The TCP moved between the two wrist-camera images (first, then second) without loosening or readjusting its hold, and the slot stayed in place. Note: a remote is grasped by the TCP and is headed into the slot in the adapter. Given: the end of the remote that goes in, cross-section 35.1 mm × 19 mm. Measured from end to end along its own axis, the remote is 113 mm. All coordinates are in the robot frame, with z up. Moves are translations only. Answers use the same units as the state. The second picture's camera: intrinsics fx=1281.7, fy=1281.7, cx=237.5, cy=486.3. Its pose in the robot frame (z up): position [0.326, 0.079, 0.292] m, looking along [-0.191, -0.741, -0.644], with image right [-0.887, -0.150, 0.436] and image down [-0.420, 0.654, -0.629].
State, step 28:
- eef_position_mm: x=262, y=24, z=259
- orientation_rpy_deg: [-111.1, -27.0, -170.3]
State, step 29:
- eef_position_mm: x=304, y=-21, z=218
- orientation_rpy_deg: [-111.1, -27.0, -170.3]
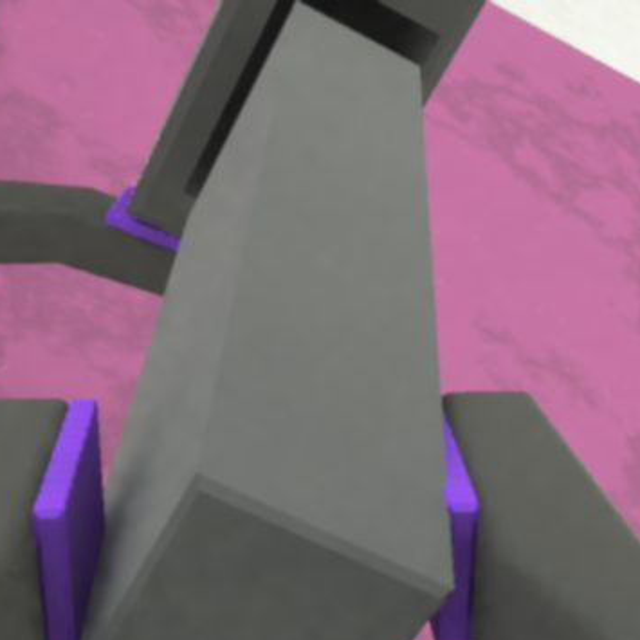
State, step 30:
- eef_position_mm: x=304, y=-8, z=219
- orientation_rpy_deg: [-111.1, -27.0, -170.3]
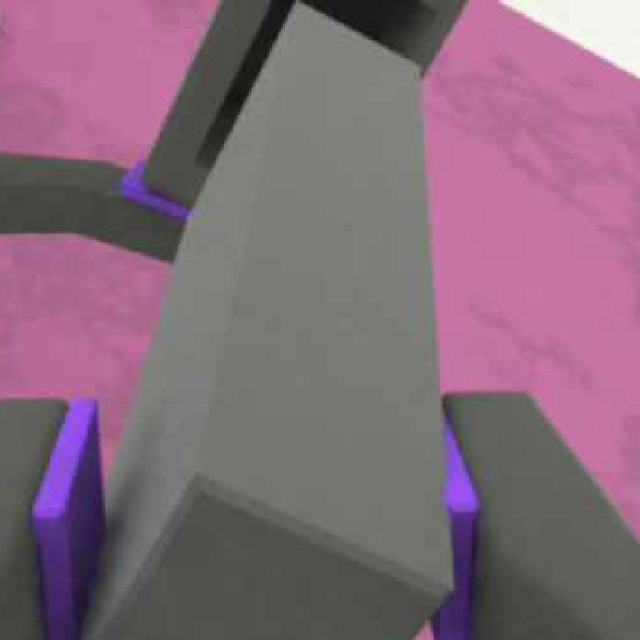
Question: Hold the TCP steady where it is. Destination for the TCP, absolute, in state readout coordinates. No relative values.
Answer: x=304, y=-8, z=219
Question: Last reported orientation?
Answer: [-111.1, -27.0, -170.3]
